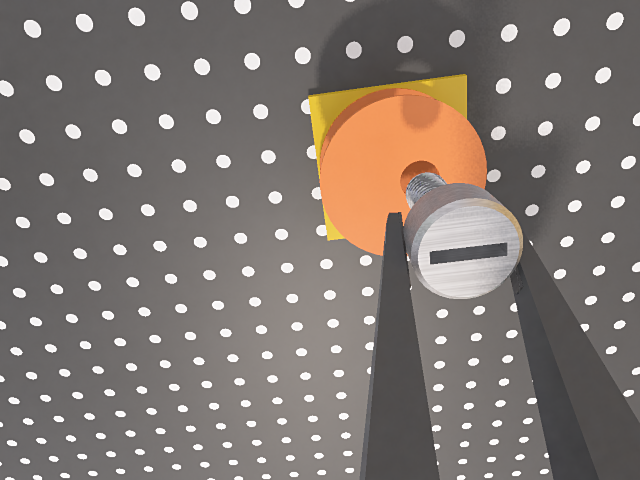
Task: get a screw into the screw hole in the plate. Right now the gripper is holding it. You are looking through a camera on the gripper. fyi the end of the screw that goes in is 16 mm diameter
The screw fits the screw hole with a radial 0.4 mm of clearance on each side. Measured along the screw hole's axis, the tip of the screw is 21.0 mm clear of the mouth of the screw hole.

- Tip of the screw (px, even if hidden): (425, 191)
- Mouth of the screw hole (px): (420, 180)
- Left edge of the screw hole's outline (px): (400, 180)
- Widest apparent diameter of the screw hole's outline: 41 px
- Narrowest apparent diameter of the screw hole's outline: 37 px
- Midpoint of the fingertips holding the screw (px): (448, 215)
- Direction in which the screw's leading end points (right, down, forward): [0.00, -0.40, 0.92]
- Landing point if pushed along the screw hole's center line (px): (415, 176)
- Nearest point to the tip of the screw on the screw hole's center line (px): (431, 195)
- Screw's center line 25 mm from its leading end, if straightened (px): (441, 214)
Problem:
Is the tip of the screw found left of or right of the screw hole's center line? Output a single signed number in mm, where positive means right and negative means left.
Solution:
-2.2
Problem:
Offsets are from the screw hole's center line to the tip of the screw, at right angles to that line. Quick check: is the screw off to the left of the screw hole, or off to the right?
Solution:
It's off to the left.
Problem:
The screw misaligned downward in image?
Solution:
No
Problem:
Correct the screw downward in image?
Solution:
Yes
